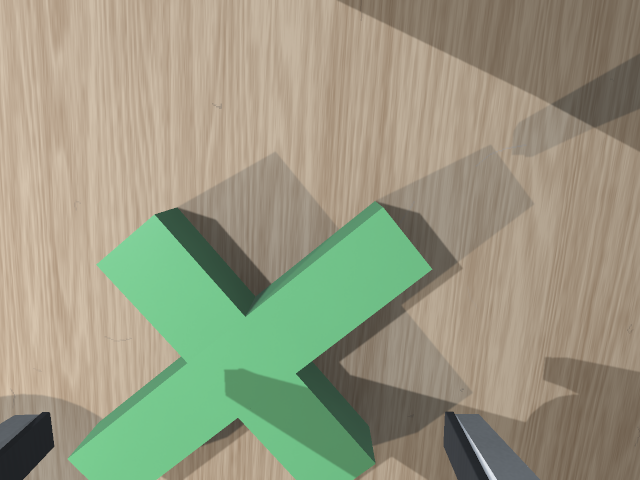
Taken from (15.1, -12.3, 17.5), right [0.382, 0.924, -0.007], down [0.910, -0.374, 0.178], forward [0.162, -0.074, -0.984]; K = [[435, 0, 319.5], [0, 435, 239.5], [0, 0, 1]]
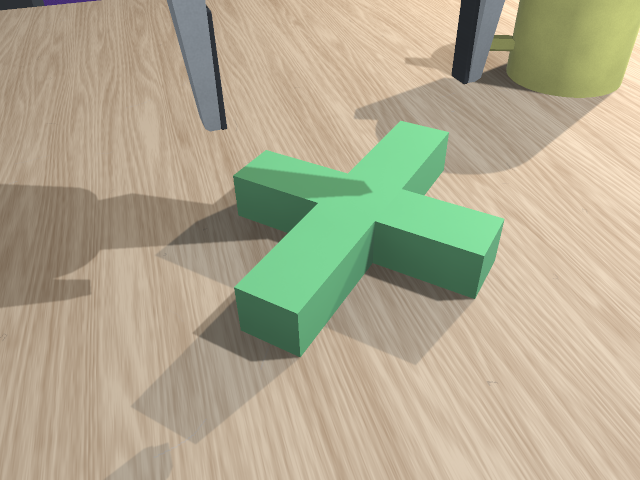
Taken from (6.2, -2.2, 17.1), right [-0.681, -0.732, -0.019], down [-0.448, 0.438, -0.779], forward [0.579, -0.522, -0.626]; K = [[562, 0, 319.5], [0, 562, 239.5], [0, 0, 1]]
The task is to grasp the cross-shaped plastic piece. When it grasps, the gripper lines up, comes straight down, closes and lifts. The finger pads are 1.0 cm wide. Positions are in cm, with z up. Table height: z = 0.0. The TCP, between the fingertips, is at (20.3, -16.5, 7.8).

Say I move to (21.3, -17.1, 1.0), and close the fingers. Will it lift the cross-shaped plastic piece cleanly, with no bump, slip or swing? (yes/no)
yes

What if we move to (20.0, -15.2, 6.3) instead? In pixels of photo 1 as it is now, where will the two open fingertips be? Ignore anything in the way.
(121, 368) and (468, 367)

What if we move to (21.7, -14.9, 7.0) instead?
(148, 432) and (508, 431)

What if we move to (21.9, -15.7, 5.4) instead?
(149, 415) and (465, 414)

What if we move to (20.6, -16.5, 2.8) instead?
(141, 350) and (407, 349)
